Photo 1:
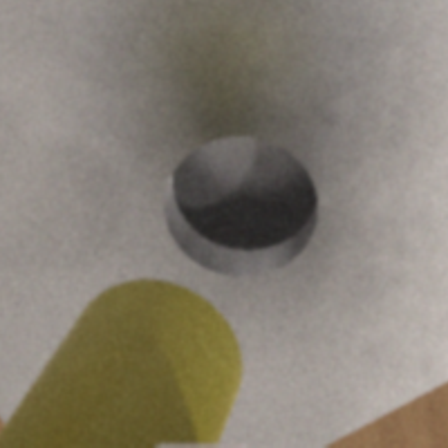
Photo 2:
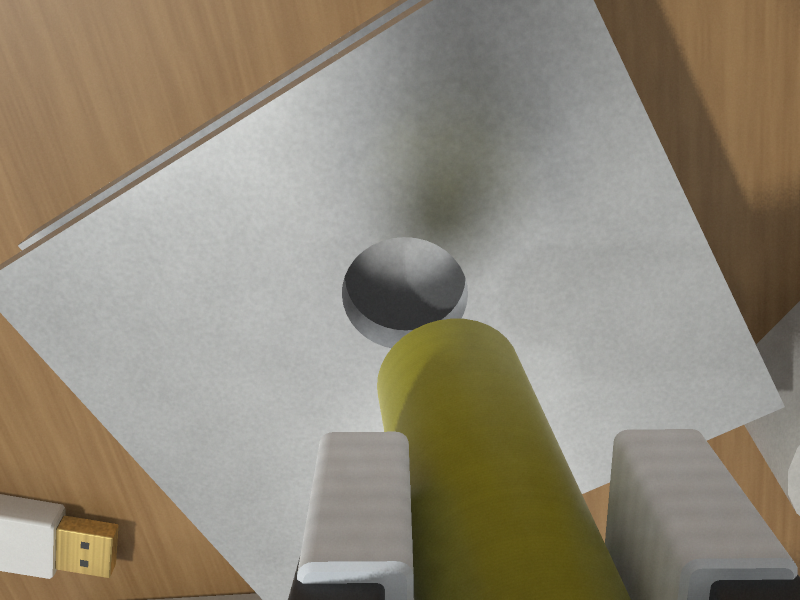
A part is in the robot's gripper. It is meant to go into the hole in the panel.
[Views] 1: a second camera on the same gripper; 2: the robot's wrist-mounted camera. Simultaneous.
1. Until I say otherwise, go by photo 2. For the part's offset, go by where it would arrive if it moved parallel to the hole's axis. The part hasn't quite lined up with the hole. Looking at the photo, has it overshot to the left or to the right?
It has overshot to the right.
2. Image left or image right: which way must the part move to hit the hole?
Image left
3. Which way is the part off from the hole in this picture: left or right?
right
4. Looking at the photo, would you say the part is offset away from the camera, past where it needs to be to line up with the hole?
No
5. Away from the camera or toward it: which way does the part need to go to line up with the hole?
away
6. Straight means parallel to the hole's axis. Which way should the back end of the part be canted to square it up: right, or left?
It should be canted left.
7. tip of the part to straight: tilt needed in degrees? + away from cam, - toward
+2°
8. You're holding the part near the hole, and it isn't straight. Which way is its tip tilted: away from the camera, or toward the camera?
toward
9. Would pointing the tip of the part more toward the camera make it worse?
Yes
